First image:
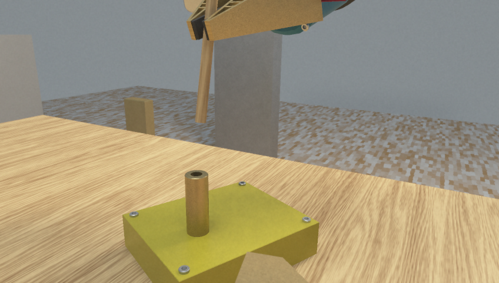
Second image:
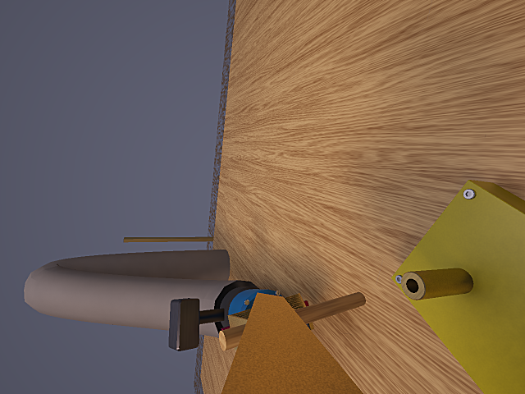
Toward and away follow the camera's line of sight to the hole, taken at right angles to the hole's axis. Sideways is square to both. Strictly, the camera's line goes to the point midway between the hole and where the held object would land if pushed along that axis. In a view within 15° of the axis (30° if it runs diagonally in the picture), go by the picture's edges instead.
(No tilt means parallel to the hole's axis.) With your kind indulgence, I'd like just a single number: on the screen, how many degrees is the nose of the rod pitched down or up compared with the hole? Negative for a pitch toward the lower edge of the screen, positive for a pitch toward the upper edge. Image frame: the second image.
+6°
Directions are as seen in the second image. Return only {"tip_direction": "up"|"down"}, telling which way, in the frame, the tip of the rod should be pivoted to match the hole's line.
{"tip_direction": "down"}
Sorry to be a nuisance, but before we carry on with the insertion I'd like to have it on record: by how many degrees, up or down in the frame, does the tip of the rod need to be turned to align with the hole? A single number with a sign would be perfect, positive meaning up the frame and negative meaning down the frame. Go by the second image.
-6°
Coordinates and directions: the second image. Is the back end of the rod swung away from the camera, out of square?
No
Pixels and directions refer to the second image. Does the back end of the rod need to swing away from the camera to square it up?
Yes
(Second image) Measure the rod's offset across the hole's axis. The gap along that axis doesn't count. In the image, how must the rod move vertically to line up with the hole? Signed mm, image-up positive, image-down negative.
+3.0 mm
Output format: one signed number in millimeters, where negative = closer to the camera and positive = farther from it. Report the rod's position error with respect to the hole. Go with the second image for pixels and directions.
2.9
